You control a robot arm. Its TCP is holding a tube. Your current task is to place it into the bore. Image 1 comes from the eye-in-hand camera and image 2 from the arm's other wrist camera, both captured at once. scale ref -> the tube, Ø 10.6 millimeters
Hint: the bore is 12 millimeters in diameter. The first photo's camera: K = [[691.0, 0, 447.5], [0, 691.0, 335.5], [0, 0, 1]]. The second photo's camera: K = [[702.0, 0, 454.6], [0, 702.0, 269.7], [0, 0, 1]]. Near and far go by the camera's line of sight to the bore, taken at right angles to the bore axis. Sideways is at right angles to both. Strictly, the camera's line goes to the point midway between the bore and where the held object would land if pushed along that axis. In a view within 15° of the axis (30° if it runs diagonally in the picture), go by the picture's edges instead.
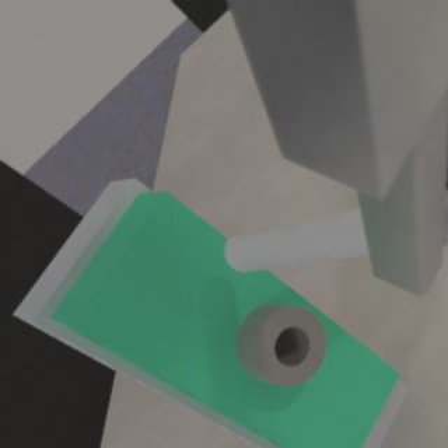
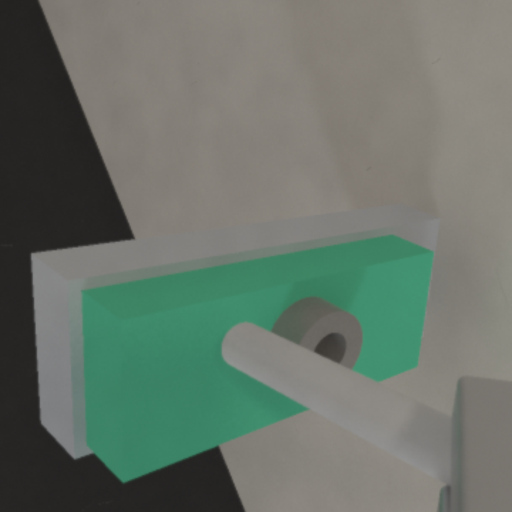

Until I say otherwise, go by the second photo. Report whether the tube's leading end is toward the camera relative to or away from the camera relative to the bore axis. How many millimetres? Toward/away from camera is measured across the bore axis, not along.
31.6 mm toward
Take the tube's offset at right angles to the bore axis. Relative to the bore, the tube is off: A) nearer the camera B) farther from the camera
A
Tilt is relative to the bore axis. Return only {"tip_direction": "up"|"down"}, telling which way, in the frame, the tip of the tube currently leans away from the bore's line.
{"tip_direction": "down"}
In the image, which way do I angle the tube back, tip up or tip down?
Tip up
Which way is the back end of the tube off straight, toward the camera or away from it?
Toward the camera, by 6°.
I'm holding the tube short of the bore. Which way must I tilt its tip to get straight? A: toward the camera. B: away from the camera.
A
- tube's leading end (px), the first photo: [242, 252]
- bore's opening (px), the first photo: [292, 346]
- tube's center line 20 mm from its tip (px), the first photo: [284, 245]
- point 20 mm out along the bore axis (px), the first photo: [331, 355]
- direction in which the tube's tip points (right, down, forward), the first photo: [-0.73, 0.01, 0.69]
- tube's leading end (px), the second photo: [242, 344]
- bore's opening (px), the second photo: [329, 352]
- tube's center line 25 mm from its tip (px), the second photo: [308, 378]
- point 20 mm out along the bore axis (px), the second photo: [380, 383]
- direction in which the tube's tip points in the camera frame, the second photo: [-0.75, -0.21, 0.63]
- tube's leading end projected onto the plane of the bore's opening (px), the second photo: [233, 338]
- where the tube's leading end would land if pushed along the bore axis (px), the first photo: [235, 252]
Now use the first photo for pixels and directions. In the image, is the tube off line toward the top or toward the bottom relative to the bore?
Toward the top
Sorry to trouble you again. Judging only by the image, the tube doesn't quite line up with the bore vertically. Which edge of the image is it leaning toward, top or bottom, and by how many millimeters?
Top, 24.5 mm
